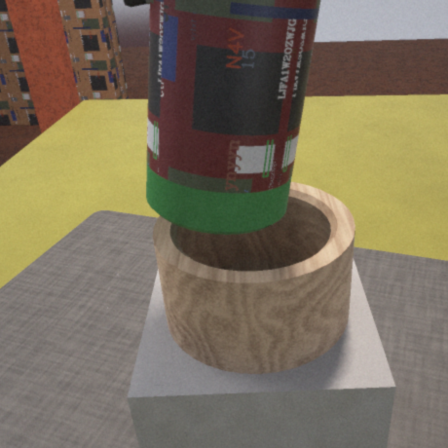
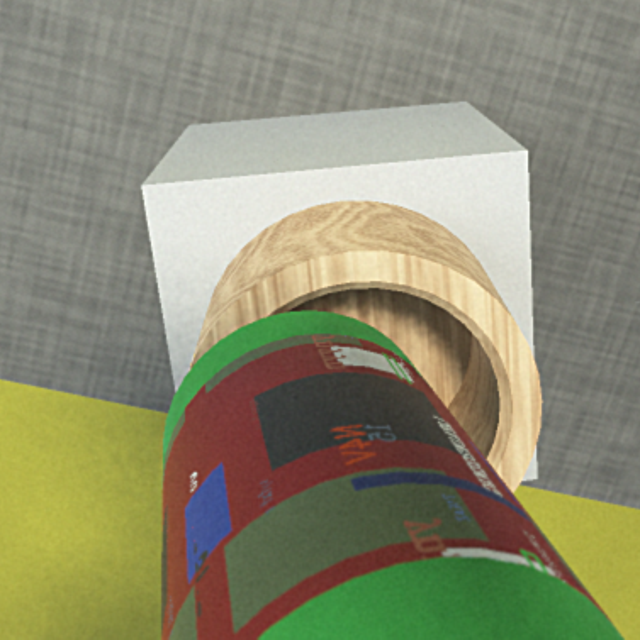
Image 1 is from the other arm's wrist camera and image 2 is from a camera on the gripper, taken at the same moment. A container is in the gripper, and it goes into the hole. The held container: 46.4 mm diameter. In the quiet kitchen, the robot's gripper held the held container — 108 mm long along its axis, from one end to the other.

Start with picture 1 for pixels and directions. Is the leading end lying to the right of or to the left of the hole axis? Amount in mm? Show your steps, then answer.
Leading end at [216, 204], hole at [253, 222]
Gap along the axis ≈ 6.2 mm
Pushed straight in, it lands at [218, 220]
Its miss has a component of 34.7 px to the left
Scale that way ≈ 2.97 px/mm
Offset = 34.7 / 2.97 = 11.7 mm
=> 11.7 mm left
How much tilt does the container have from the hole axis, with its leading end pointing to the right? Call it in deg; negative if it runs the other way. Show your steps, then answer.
Leading end at [216, 204]
50 mm back along its center line: [231, 46]
If it were straight, that would be at [202, 47]
The difference has a component of 28.5 px to the right
At about 3.51 px/mm, that's 28.5 / 3.51 = 8.1 mm
Its tail end leans asin(8.1 / 50) = 9° that way, so its leading end points to the left
=> -9
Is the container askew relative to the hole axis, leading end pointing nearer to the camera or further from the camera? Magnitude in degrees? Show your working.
If it were straight, the container would be seen about 62° from end-on
It's seen about 65° from end-on
Its tail end leans 65 - 62 = 3° further from the camera, so its leading end points nearer to the camera
=> 3 degrees nearer
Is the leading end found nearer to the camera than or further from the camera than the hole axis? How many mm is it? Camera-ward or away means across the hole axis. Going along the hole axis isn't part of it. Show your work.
Picture 1: leading end at [216, 204], hole at [253, 222]
Picture 2: leading end at [299, 433], hole at [365, 422]
Let g be the gap along the axis, d the offset away from picture 1's camera, and s the offset to the right in picture 1
s ≈ -11.7 mm
In picture 1 it looks 6.8 mm out along the axis: 0.86 g + 0.5 d + 0.02 s = 6.8
In picture 2 it looks 0.2 mm out along the axis: 0.49 g - 0.87 d - 0.01 s = 0.2
Solving: g = 6.2 mm, d = 3.4 mm
=> 3.4 mm further
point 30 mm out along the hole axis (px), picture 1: [249, 137]
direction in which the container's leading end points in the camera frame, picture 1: [-0.11, 0.88, 0.47]
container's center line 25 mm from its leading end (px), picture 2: [324, 504]
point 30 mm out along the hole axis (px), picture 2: [378, 518]
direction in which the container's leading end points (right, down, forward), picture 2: [-0.27, -0.21, 0.94]
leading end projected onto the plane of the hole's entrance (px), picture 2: [299, 416]
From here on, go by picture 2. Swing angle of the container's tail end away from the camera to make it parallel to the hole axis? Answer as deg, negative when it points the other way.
4
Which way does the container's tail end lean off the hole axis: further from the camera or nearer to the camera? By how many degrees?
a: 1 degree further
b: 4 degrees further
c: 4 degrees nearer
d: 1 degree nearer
c
